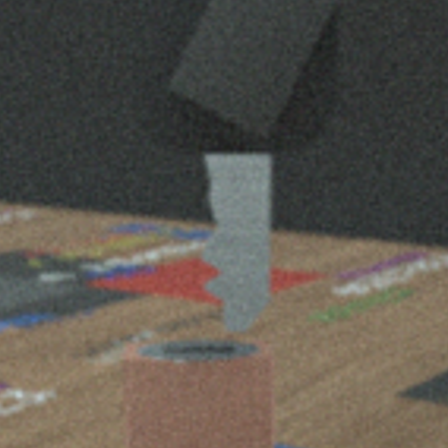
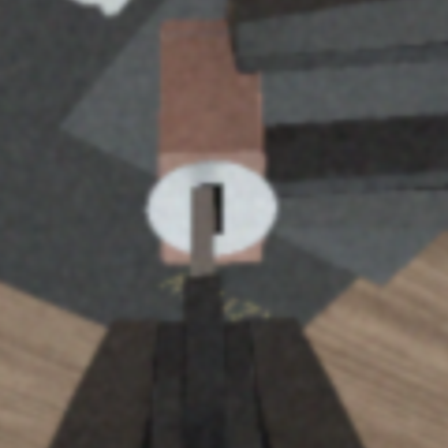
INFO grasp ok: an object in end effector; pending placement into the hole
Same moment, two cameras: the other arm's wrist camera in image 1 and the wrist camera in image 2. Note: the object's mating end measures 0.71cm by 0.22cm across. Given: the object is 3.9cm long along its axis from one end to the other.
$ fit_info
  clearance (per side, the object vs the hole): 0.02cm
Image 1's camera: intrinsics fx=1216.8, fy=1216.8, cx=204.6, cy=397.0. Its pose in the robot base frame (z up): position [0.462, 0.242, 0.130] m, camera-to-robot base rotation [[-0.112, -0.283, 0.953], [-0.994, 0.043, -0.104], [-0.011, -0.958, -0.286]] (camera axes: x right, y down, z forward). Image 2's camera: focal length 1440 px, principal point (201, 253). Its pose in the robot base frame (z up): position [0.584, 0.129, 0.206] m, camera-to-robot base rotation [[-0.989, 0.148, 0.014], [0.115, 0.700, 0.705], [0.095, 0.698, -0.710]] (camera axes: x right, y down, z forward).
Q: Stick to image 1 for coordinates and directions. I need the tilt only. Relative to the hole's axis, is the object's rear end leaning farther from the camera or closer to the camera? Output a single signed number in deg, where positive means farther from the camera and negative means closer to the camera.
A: 0

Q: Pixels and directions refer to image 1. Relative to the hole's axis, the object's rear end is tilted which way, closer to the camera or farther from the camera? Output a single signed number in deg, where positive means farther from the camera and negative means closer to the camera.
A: 0

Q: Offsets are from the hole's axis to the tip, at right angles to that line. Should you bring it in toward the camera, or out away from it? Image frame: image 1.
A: In toward the camera

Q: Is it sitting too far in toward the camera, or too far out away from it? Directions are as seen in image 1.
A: Too far out away from it

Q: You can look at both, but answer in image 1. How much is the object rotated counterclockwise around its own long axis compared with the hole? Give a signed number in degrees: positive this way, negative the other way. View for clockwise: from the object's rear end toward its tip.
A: 0
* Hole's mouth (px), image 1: (198, 350)
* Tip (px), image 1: (235, 329)
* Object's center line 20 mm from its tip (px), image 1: (234, 134)
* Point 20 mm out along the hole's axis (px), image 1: (195, 155)
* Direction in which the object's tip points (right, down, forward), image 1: [0.01, 0.98, 0.20]
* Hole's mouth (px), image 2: (212, 209)
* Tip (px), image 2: (201, 194)
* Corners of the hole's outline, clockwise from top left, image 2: (199, 182), (224, 182), (224, 235), (199, 235)
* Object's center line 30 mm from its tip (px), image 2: (205, 432)
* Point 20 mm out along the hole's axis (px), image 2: (215, 356)
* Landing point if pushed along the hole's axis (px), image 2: (201, 181)
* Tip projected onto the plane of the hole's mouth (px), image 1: (235, 348)
